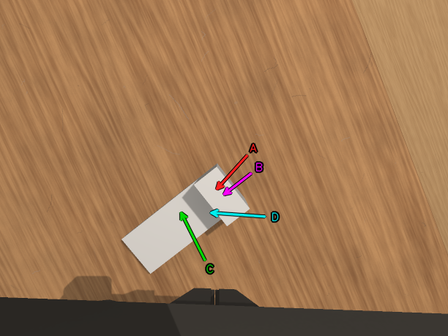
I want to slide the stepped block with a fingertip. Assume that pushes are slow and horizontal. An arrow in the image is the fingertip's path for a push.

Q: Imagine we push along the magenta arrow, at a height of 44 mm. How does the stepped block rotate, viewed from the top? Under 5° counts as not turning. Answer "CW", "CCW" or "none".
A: none
